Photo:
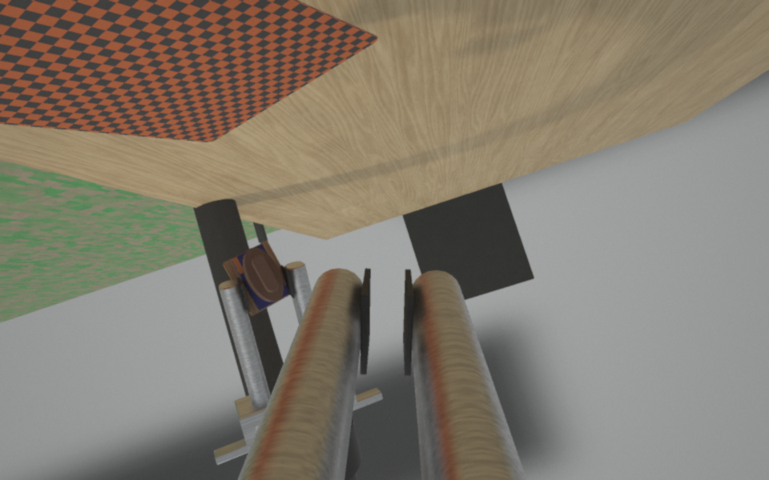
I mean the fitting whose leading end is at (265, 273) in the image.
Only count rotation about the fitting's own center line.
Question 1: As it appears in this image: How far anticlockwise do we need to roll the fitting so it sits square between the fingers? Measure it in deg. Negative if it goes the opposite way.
-12
